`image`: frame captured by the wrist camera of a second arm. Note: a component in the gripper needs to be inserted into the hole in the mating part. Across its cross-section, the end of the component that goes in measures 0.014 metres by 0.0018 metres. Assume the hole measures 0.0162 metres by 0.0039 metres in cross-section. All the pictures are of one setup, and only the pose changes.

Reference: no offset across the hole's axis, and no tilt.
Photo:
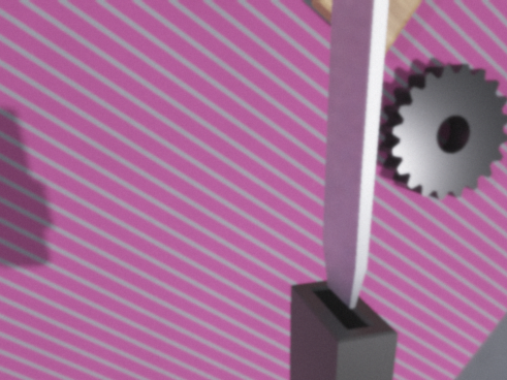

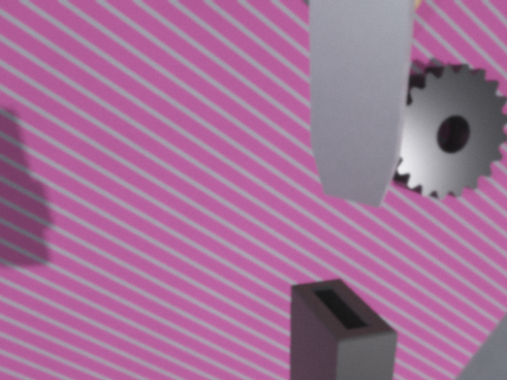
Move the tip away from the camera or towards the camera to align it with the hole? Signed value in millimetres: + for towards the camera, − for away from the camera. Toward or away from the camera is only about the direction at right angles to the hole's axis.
-2.5
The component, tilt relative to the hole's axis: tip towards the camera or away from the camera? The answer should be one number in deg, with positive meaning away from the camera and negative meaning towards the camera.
11
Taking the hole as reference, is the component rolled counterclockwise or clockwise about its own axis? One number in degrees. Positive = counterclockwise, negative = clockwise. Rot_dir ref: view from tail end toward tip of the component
37
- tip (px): (352, 200)
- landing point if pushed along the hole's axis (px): (344, 312)
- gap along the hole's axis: 19.8 mm

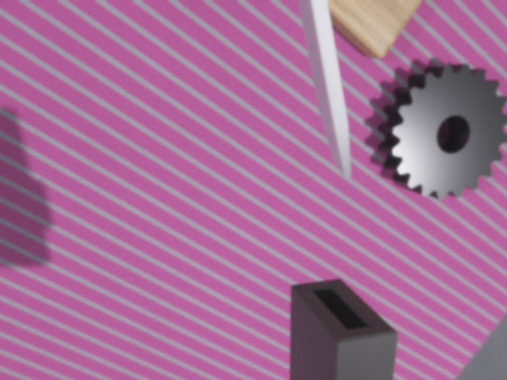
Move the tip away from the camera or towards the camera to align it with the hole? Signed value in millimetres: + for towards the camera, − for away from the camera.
-1.5
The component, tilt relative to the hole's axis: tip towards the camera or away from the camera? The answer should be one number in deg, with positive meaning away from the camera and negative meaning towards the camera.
5
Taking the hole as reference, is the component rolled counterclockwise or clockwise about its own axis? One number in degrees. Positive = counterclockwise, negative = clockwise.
-13
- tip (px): (341, 168)
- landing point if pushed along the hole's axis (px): (334, 308)
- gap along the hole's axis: 24.4 mm

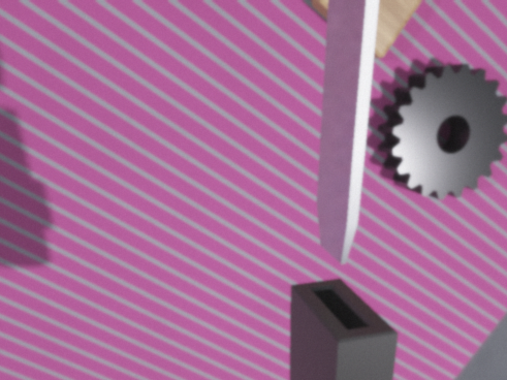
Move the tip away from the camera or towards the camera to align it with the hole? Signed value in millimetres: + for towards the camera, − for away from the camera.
7.9
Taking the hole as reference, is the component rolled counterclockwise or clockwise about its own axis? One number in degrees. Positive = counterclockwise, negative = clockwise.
0
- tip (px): (332, 254)
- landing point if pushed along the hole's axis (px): (330, 286)
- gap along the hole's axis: 6.5 mm

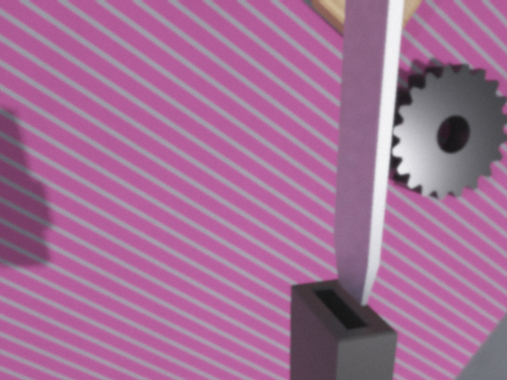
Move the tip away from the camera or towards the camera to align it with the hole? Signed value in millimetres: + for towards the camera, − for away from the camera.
0.6
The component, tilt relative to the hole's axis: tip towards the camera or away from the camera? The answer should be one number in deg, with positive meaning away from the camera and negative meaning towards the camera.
0
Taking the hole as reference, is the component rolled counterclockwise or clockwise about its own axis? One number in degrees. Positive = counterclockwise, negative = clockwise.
0
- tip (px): (351, 293)
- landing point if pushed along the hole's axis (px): (350, 304)
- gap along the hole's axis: 2.2 mm
